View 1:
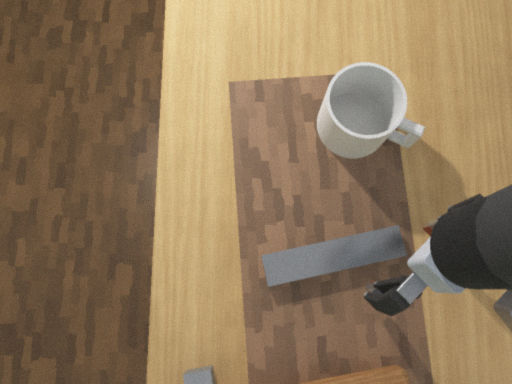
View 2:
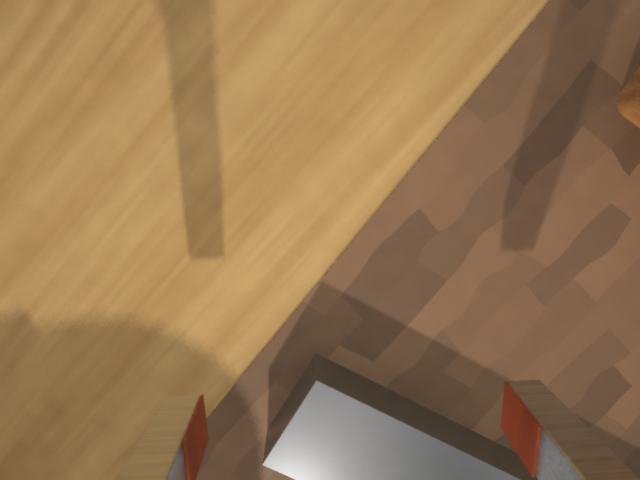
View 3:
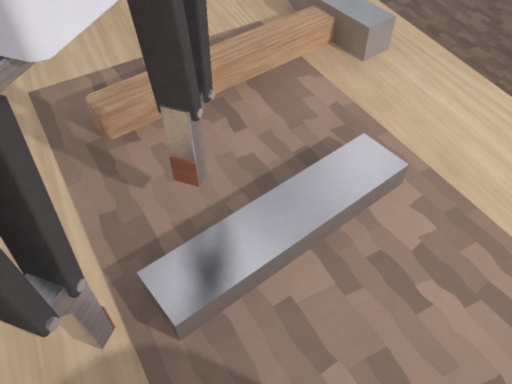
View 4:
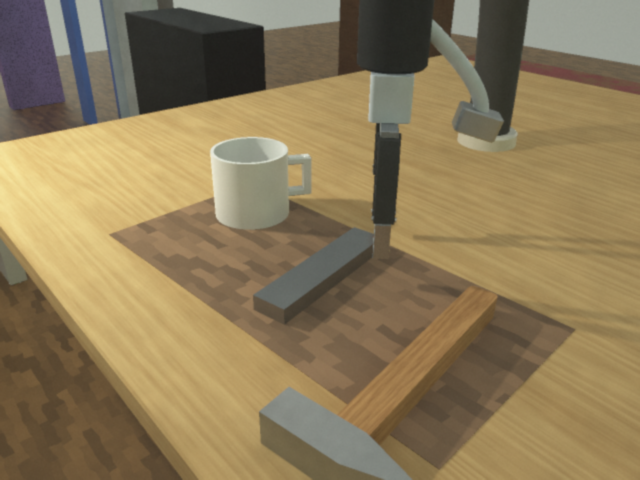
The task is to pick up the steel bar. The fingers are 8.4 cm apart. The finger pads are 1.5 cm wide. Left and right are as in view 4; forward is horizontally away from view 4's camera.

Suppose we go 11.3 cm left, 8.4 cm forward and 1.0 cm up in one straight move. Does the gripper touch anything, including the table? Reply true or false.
true
